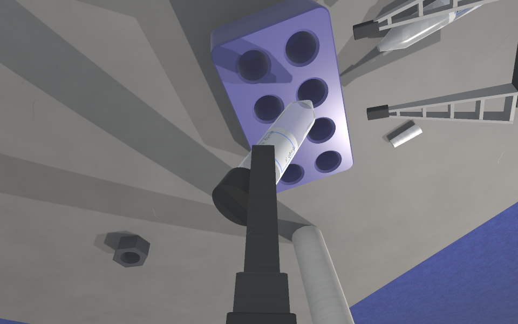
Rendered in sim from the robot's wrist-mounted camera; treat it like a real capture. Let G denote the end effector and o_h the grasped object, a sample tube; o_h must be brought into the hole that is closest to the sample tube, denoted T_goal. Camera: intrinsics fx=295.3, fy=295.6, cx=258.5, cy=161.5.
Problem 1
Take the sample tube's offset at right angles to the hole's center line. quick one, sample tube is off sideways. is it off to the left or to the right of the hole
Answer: to the left
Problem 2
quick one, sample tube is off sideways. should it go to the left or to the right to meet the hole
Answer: to the right
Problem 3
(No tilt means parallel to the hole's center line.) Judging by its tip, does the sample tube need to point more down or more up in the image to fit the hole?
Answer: down
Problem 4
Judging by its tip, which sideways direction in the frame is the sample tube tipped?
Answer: Right
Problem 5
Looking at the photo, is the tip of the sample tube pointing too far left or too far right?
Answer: It's pointing too far right.
